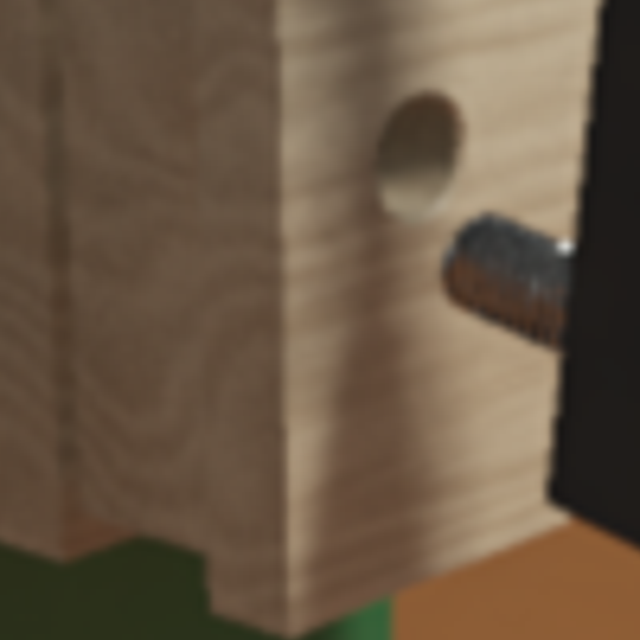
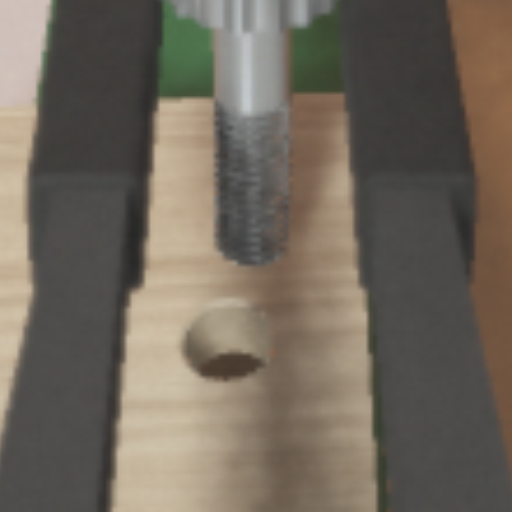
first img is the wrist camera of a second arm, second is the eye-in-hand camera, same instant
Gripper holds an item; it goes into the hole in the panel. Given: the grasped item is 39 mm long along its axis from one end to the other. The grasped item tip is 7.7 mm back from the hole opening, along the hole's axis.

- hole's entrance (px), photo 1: [423, 156]
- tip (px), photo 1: [475, 259]
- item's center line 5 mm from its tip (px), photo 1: [525, 282]
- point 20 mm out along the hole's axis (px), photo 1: [637, 208]
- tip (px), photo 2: [252, 242]
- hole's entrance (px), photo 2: [227, 339]
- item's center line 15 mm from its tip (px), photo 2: [252, 127]
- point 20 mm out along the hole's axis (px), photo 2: [212, 204]
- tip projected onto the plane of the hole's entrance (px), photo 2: [256, 292]
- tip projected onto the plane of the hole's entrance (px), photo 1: [395, 239]
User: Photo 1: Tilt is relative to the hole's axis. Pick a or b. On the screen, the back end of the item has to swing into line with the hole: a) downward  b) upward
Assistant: b
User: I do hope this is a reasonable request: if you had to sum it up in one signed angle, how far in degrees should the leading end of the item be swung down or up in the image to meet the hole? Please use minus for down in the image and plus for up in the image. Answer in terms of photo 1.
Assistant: -8°
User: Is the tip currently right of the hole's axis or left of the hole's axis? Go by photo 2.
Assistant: right
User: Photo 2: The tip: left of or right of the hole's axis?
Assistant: right
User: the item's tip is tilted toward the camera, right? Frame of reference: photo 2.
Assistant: yes
